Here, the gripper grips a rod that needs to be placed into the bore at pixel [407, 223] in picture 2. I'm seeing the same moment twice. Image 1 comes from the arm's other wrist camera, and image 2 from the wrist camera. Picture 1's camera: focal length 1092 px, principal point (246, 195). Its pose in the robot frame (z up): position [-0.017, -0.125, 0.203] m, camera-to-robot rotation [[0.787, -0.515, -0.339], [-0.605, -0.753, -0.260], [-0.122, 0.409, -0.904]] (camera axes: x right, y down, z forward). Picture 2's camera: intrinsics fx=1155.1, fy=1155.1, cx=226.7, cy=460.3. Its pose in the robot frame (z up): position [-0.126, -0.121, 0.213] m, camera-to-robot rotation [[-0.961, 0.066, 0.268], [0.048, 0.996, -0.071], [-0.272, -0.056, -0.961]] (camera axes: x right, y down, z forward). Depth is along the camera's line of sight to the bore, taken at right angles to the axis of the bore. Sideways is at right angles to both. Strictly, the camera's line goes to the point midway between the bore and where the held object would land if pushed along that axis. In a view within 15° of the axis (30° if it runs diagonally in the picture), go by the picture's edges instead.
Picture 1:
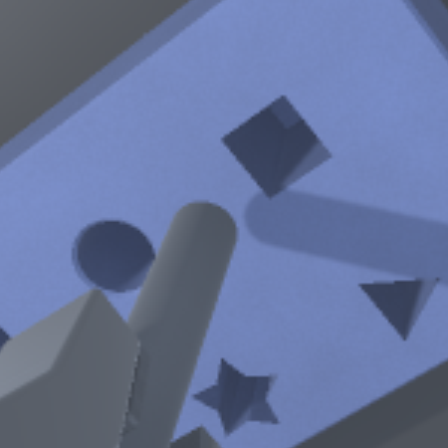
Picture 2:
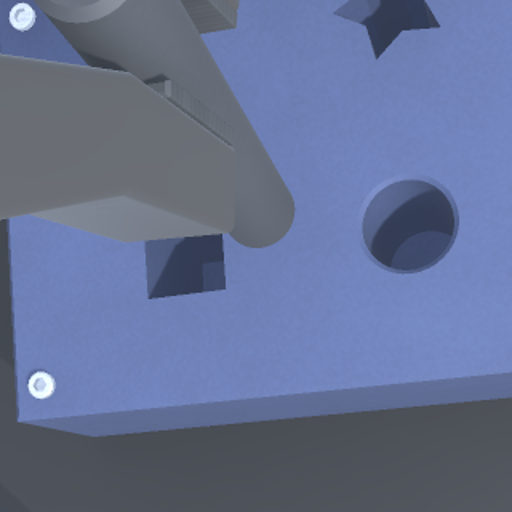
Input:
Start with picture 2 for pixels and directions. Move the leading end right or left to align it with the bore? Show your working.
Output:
Leading end at (260, 213), bore at (407, 223)
Gap along the axis ≈ 9.2 mm
Pushed straight in, it lands at (274, 229)
Its miss has a component of 133.4 px left
Scale that way ≈ 6.29 px/mm
Offset = 133.4 / 6.29 = 21.2 mm
=> right
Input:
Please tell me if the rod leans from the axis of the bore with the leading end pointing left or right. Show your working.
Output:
Leading end at (260, 213)
50 mm back along its center line: (170, 85)
If it were straight, that would be at (150, 96)
The difference has a component of 20.6 px right
At about 8.6 px/mm, that's 20.6 / 8.6 = 2.4 mm
Its rear end leans asin(2.4 / 50) = 3° that way, so its leading end points left
=> left
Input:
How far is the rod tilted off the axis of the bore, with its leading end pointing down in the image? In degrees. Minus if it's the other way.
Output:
1
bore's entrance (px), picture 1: (115, 259)
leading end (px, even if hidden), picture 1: (205, 228)
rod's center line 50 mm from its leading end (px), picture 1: (131, 420)
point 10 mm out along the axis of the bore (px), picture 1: (101, 286)
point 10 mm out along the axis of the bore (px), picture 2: (399, 206)
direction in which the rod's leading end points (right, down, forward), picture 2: [0.23, 0.08, 0.97]
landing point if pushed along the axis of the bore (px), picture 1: (213, 205)
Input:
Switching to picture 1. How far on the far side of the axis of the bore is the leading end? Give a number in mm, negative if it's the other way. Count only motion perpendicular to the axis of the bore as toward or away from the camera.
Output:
-17.5
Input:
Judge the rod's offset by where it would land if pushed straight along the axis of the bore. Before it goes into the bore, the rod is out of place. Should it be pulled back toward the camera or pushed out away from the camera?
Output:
Pushed out
